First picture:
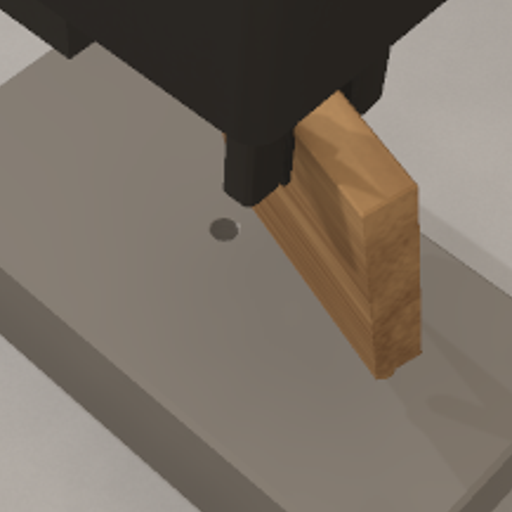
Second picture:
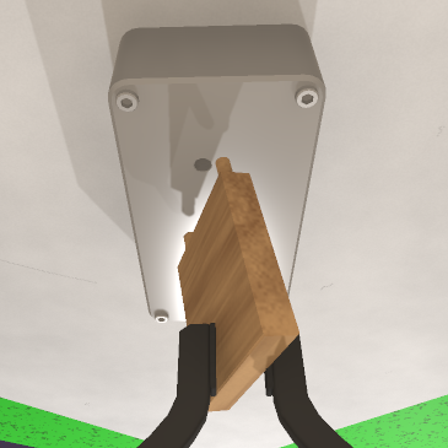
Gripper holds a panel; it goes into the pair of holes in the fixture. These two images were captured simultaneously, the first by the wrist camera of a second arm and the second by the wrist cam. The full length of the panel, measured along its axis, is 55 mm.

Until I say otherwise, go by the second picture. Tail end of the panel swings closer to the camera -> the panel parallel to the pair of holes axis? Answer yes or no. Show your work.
If it were straight, the panel would be seen about 46° from end-on
It's seen about 51° from end-on
Its tail end leans 51 - 46 = 5° farther from the camera, so its leading end points closer to the camera
Answer: Yes
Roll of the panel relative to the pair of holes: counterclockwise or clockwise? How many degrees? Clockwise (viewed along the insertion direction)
Clockwise, 18°
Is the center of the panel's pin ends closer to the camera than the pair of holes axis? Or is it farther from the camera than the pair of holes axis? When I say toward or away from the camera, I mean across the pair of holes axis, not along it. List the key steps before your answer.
The second picture: leading end at (204, 200), pair of holes at (204, 205)
The first picture: leading end at (327, 293), pair of holes at (296, 284)
Let g be the gap along the axis, d the offset away from the second picture's camera, and s the offset to the right in the second picture
s ≈ 0.2 mm
In the second picture it looks -1.5 mm out along the axis: 0.73 g + 0.69 d = -1.5
In the first picture it looks 5.3 mm across the axis (right is positive): -0.81 d - 0.59 s = 5.3
Solving: g = 4.3 mm, d = -6.7 mm
Answer: Closer
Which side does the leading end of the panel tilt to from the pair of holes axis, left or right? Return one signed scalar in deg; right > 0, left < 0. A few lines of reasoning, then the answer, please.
Leading end at (204, 200)
50 mm back along its center line: (239, 356)
If it were straight, that would be at (205, 353)
The difference has a component of 34.2 px right
At about 4.18 px/mm, that's 34.2 / 4.18 = 8.2 mm
Its tail end leans asin(8.2 / 50) = 9° that way, so its leading end points left
Answer: -9
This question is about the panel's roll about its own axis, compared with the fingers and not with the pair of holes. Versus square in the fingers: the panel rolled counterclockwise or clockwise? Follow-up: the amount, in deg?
Clockwise, 18°
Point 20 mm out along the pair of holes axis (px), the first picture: (305, 213)
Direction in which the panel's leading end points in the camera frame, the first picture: [0.16, 0.48, 0.86]
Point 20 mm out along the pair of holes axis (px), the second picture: (204, 254)
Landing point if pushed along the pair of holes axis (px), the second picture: (204, 190)
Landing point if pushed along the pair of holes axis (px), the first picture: (324, 307)
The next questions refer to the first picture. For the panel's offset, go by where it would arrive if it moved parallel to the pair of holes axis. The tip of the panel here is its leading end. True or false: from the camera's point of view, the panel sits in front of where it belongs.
True
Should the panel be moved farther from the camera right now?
Yes
